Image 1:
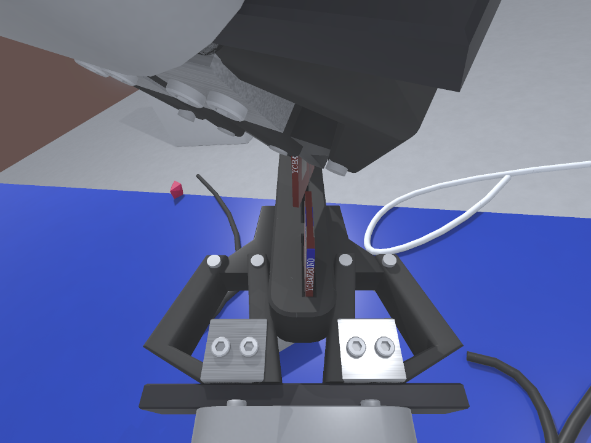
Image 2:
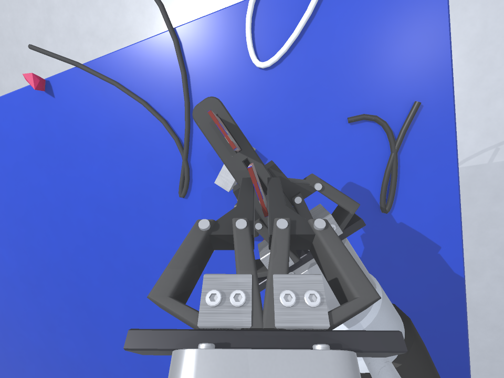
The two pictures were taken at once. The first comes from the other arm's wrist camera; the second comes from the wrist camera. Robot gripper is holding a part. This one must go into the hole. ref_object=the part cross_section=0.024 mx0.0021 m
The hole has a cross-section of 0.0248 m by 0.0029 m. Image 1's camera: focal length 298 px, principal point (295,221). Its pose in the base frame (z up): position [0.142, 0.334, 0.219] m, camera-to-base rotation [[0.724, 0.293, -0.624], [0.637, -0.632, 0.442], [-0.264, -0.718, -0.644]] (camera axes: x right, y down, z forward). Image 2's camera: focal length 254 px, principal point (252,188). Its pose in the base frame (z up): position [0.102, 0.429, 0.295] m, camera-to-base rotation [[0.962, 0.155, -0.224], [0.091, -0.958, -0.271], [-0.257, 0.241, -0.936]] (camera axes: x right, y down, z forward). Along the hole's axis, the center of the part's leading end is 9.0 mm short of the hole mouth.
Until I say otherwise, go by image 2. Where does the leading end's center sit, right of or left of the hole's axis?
right

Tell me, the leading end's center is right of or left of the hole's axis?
right

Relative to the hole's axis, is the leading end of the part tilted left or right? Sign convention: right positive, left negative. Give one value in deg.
-1.2

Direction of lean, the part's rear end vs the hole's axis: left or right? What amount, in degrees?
right, 1.2 degrees

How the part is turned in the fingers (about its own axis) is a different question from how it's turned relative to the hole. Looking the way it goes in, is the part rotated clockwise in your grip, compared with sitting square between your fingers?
No

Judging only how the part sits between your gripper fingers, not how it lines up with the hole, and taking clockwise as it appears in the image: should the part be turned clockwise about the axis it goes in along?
Yes

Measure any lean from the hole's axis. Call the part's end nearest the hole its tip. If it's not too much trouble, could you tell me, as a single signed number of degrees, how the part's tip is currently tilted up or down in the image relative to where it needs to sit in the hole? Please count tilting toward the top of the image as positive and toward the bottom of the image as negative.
+2.6°

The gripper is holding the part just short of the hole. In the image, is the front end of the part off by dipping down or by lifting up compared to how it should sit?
up

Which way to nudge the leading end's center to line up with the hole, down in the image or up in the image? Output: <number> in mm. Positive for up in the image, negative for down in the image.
3

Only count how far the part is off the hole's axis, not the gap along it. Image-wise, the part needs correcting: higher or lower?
Higher

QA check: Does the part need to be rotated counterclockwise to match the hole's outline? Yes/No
Yes

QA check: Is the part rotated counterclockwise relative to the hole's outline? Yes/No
No
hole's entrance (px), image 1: (305,200)
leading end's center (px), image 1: (304,186)
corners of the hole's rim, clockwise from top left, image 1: (301,182), (308,182), (310,221), (302,221)
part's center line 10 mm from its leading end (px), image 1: (304,163)
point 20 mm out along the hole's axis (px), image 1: (306,156)
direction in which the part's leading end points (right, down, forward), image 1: [0.02, 0.71, 0.71]
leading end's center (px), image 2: (258,183)
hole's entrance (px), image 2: (256,177)
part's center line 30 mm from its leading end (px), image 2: (258,191)
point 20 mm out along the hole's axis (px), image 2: (255,179)
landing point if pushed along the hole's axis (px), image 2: (258,181)
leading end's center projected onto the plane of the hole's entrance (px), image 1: (304,205)

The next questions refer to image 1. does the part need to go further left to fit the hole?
no

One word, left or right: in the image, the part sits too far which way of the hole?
left
